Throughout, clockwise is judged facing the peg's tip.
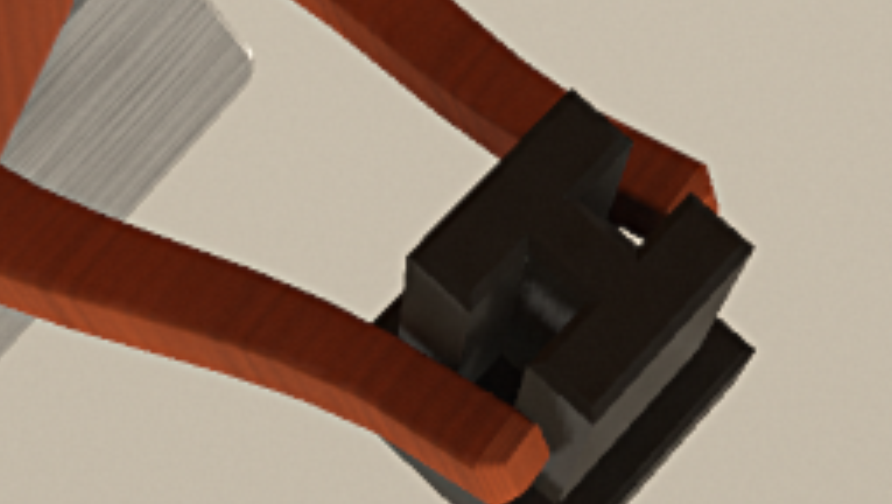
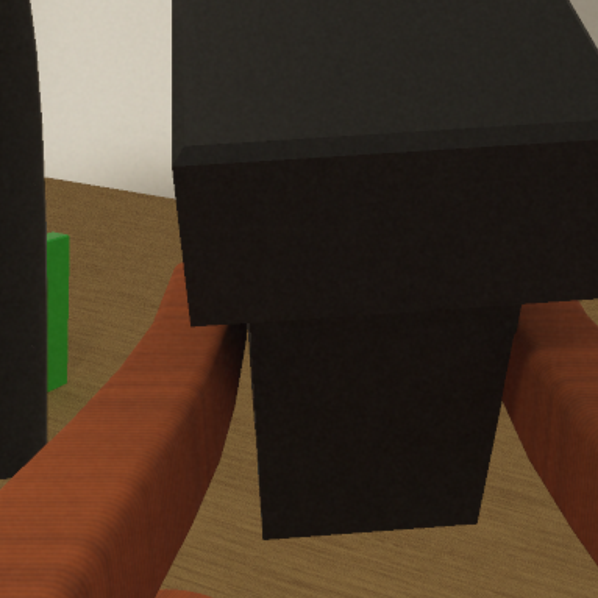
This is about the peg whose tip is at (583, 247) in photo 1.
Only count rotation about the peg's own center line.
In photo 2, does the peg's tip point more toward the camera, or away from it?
Away

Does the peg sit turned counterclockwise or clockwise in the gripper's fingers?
Clockwise

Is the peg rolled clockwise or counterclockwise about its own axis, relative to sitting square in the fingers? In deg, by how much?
Clockwise, 5.7 degrees
